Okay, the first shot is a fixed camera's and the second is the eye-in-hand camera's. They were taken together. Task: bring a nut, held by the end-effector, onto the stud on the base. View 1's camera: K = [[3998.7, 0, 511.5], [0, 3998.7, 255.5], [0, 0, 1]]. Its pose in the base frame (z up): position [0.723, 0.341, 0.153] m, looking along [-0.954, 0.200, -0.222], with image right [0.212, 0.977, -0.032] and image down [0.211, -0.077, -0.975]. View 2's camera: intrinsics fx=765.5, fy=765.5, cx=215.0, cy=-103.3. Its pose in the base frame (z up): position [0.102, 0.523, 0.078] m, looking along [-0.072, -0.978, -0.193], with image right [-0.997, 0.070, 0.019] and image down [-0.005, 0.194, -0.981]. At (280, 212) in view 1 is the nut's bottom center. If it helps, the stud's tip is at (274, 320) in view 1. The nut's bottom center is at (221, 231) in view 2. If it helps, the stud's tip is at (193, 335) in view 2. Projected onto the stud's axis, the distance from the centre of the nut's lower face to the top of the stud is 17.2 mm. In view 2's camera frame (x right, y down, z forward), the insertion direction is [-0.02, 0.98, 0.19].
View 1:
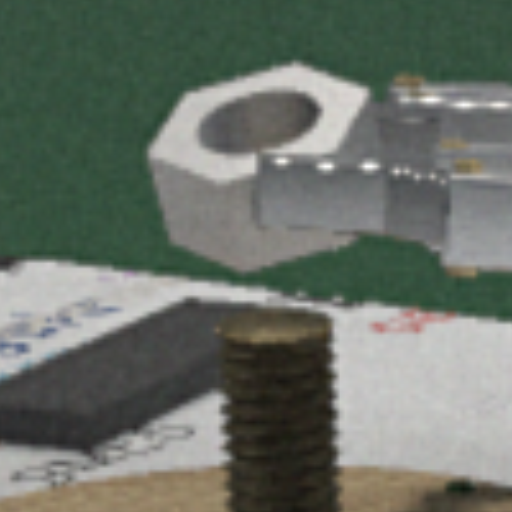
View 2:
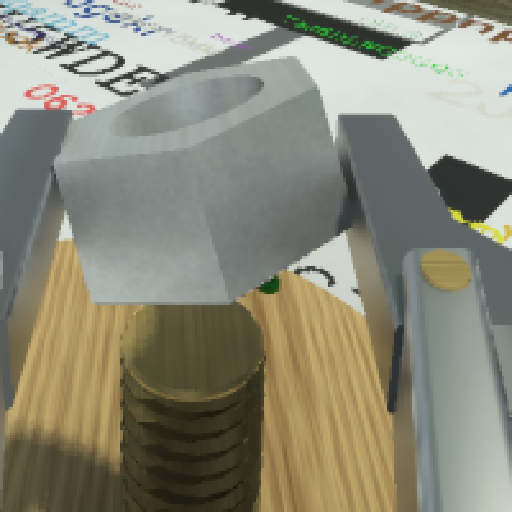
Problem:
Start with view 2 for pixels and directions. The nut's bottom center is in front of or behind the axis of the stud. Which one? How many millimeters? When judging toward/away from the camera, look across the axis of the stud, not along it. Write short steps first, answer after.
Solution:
View 2: bottom at (221, 231), stud at (193, 335)
View 1: bottom at (280, 212), stud at (274, 320)
Let g be the gap along the axis, d the offset away from view 2's camera, and s the offset to the right in view 2
s ≈ 3.5 mm
In view 2 it looks 11.6 mm out along the axis: 0.75 g + 0.66 d - 0.01 s = 11.6
In view 1 it looks 1.8 mm across the axis (right is positive): -1.0 d - 0.07 s = 1.8
Solving: g = 17.3 mm, d = -2.0 mm
Answer: 2.0 mm in front
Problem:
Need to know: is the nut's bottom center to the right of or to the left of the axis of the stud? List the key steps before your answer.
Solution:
Bottom at (221, 231), stud at (193, 335)
Gap along the axis ≈ 17.2 mm
Pushed straight on, it lands at (219, 347)
Its miss has a component of 26.0 px to the right
Scale that way ≈ 7.46 px/mm
Offset = 26.0 / 7.46 = 3.5 mm
Answer: Right
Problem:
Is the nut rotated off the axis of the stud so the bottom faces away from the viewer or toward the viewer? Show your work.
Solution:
If it were straight, the nut would be seen about 55° from end-on
It's seen about 67° from end-on
Its upper end leans 67 - 55 = 12° away from the viewer, so its bottom points toward the viewer
Answer: Toward
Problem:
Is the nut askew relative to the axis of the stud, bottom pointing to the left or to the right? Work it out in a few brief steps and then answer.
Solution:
Bottom at (221, 231)
10 mm back along its center line: (200, 156)
If it were straight, that would be at (223, 160)
The difference has a component of 22.6 px to the left
At about 7.87 px/mm, that's 22.6 / 7.87 = 2.9 mm
Its upper end leans asin(2.9 / 10) = 17° that way, so its bottom points to the right
Answer: Right
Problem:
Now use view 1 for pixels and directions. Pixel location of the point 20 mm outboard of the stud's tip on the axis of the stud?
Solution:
(269, 200)
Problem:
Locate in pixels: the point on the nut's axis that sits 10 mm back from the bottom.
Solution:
(268, 159)
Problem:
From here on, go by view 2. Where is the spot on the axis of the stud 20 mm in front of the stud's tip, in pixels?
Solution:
(195, 202)
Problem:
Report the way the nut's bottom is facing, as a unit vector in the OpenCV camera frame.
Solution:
[0.27, 0.96, 0.00]
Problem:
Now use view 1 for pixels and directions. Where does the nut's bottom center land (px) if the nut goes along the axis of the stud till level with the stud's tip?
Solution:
(285, 314)
